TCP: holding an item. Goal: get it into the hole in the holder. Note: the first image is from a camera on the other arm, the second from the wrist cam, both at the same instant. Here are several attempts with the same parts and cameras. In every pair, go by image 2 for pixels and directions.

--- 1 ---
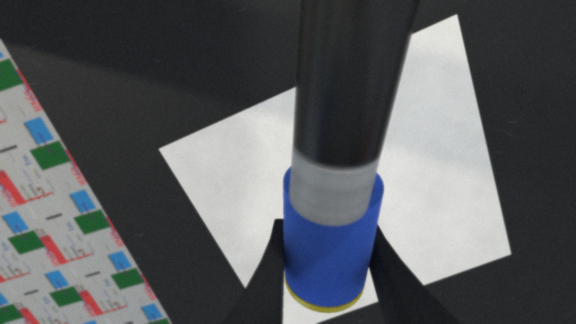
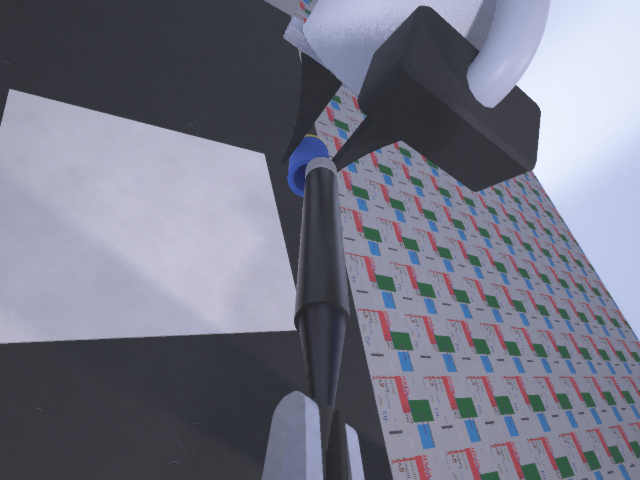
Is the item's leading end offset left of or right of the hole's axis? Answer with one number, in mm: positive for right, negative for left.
6.0

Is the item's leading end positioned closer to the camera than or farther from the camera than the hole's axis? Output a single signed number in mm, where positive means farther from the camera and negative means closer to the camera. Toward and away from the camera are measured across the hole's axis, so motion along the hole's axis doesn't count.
-5.2
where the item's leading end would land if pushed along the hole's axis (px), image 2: (321, 169)

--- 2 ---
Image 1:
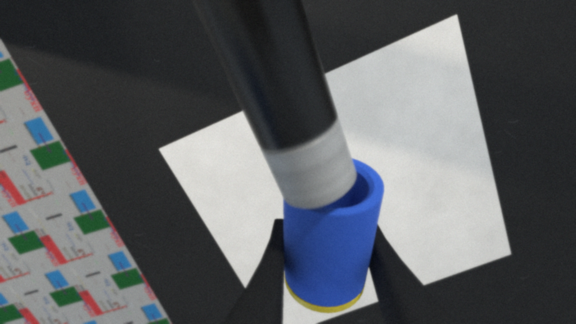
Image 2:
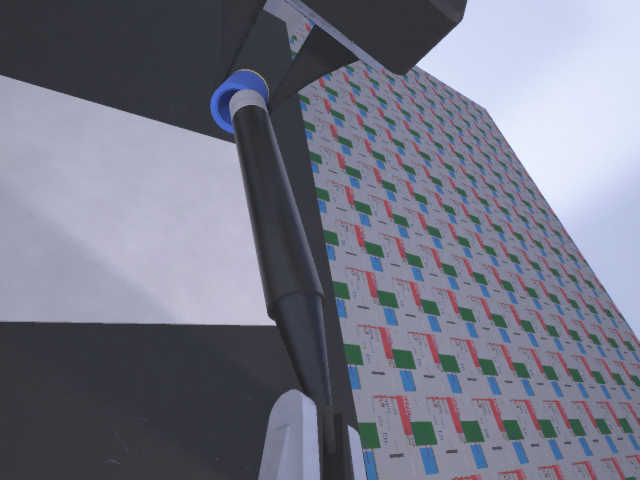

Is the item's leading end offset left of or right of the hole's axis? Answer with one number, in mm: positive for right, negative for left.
5.6

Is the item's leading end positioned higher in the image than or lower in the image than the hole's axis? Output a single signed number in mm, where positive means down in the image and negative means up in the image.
-2.4
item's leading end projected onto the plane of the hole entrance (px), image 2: (248, 103)

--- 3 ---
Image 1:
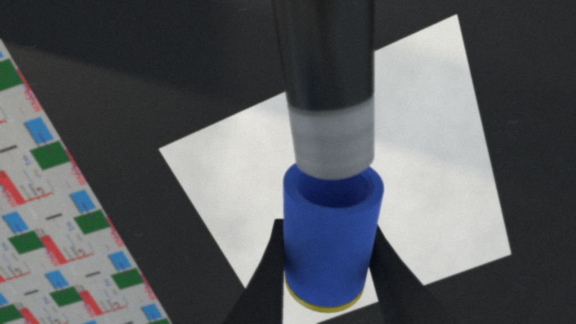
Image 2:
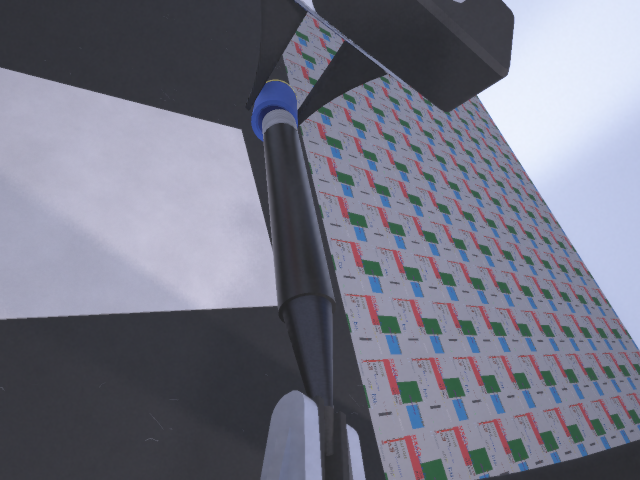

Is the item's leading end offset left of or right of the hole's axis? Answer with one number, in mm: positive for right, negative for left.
2.0

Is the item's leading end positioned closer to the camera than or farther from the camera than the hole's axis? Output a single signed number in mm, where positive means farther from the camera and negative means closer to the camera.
-2.6
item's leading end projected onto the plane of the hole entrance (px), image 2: (279, 118)
